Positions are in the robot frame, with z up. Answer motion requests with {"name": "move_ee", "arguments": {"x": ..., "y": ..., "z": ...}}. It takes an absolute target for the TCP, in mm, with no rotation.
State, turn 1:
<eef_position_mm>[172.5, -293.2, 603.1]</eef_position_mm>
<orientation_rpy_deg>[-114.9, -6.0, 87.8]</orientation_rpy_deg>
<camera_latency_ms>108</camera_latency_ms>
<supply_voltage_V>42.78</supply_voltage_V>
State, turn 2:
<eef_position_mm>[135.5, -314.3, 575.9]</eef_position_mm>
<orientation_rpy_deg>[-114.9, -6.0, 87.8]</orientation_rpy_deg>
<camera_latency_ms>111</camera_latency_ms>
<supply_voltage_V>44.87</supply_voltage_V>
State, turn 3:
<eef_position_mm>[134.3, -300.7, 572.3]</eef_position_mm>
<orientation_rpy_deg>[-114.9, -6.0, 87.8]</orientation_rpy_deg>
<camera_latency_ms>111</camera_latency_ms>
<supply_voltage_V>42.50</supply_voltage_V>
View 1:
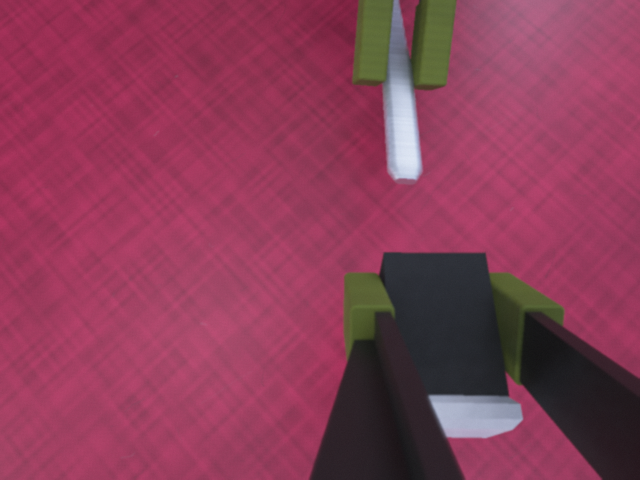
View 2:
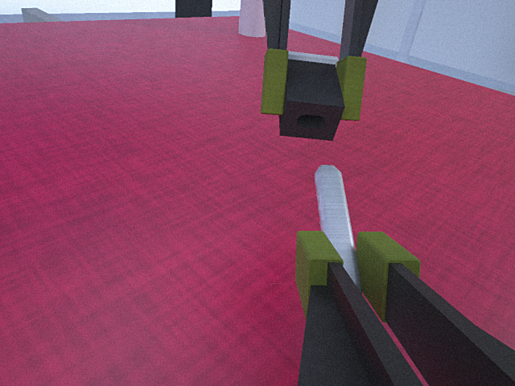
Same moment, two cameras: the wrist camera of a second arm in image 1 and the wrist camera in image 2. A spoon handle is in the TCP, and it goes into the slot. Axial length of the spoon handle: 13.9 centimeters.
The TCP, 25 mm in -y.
{"name": "move_ee", "arguments": {"x": 134.3, "y": -325.7, "z": 572.3}}
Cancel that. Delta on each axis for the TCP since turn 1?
[-38.2, -7.5, -30.8]
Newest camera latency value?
111 ms
